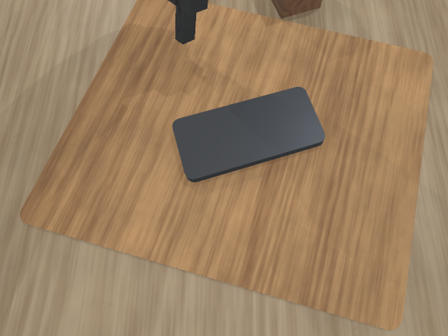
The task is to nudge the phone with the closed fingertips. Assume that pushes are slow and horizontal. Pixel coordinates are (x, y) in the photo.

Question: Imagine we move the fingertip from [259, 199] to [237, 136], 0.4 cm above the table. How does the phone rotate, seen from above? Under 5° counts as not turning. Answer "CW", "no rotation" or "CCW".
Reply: CW
